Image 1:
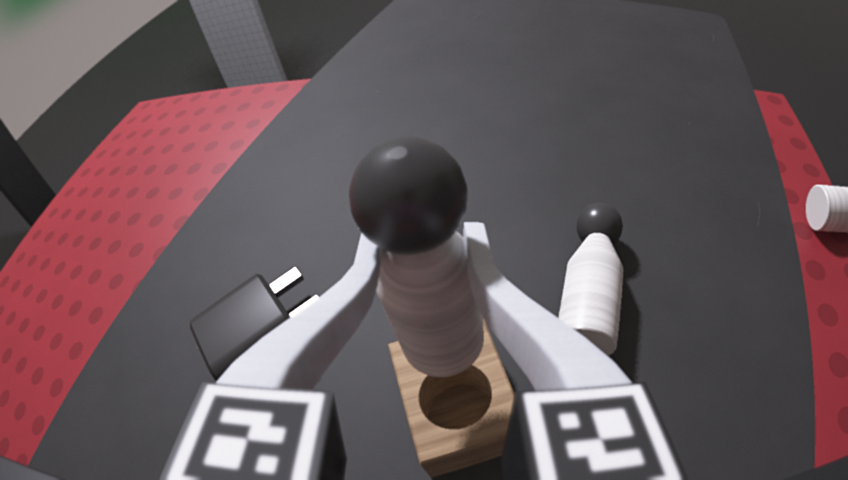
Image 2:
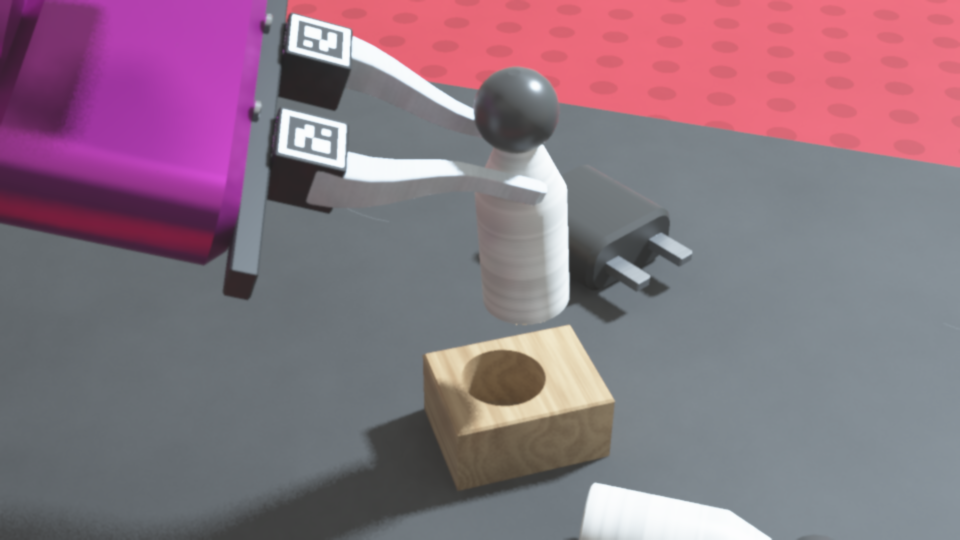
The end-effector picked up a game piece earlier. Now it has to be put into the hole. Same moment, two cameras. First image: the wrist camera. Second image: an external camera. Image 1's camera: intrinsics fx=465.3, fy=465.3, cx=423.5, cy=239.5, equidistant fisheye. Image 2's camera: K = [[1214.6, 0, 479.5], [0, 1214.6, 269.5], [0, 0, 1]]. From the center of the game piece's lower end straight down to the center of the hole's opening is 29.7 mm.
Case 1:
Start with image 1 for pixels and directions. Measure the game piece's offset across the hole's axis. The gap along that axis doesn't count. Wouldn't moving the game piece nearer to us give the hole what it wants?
Yes
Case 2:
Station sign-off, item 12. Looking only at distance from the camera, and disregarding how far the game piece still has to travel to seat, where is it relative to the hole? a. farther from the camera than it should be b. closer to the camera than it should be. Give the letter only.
a
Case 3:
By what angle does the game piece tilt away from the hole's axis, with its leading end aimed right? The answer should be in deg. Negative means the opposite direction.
-0.9
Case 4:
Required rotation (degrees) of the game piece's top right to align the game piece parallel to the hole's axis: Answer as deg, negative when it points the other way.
-0.9
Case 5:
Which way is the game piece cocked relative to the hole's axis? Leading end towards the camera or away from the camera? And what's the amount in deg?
4.3° away
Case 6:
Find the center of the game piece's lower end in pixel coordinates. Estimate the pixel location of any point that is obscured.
[442, 338]
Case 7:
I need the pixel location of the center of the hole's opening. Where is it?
[455, 394]
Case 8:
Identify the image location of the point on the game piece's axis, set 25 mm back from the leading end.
[432, 296]
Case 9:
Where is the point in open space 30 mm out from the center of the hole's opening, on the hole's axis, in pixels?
[443, 355]
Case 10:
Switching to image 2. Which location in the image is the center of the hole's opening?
[503, 377]
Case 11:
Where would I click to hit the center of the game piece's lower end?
[525, 297]
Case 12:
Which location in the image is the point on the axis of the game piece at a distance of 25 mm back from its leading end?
[522, 226]
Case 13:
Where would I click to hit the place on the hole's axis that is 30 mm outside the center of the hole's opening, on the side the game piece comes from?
[505, 297]
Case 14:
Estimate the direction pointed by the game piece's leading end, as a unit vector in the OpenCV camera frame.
[0.06, 0.78, 0.63]
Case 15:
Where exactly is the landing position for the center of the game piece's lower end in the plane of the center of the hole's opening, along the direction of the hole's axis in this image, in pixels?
[522, 376]
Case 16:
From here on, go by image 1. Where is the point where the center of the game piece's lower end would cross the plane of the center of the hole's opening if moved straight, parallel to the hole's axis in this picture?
[454, 379]
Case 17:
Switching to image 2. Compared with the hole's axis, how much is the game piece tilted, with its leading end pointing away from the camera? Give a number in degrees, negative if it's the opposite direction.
2.2
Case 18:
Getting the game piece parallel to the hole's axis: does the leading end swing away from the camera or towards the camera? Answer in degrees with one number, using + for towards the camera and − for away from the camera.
2.2
